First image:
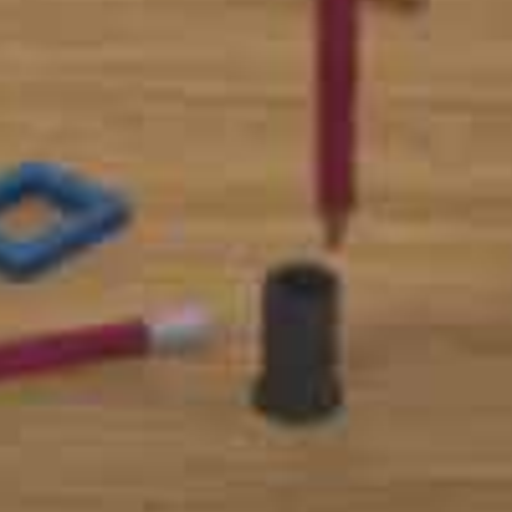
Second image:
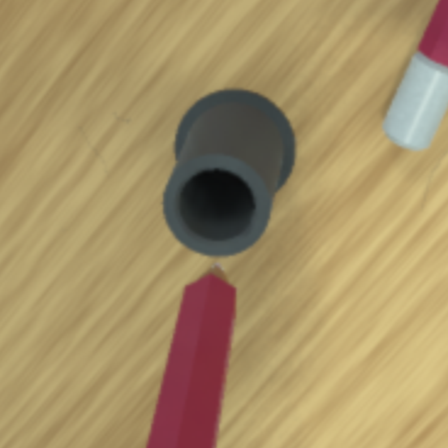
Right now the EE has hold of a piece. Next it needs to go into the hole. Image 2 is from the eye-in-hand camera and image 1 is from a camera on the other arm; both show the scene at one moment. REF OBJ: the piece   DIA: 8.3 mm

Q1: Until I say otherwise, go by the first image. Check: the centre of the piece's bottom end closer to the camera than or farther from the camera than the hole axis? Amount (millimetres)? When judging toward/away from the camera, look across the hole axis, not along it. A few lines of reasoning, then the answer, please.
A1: The first image: leading end at (334, 262), hole at (301, 282)
The second image: leading end at (217, 265), hole at (216, 206)
Let g be the gap along the axis, d the offset away from the first image's camera, and s the offset to the right in the first image
s ≈ 6.4 mm
In the first image it looks 4.3 mm out along the axis: 0.82 g + 0.57 d - 0.01 s = 4.3
In the second image it looks 2.8 mm across the axis (right is positive): 0.91 d - 0.4 s = 2.8
Solving: g = 1.2 mm, d = 5.9 mm
Final answer: 5.9 mm farther
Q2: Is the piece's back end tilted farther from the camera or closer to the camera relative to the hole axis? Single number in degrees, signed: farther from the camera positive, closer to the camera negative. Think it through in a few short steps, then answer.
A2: If it were straight, the piece would be seen about 56° from end-on
It's seen about 58° from end-on
Its back end leans 58 - 56 = 2° farther from the camera, so its leading end points closer to the camera
Final answer: 2
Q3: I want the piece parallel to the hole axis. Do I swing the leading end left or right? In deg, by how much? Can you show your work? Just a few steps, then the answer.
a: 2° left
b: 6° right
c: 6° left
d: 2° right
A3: Leading end at (334, 262)
50 mm back along its center line: (336, 35)
If it were straight, that would be at (344, 38)
The difference has a component of 8.1 px left
At about 5.49 px/mm, that's 8.1 / 5.49 = 1.5 mm
Its back end leans asin(1.5 / 50) = 2° that way, so its leading end points right
Final answer: a
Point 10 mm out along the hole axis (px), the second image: (209, 229)
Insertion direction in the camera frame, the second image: [0.05, -0.35, 0.94]
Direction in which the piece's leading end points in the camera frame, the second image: [0.01, -0.35, 0.94]
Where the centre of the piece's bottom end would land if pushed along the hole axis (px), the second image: (218, 262)
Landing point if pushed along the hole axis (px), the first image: (333, 268)
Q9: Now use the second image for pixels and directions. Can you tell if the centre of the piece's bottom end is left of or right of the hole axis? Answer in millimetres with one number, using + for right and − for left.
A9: 2.6
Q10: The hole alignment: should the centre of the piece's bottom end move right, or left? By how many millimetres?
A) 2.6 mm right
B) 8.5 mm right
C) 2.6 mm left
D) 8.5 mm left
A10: C
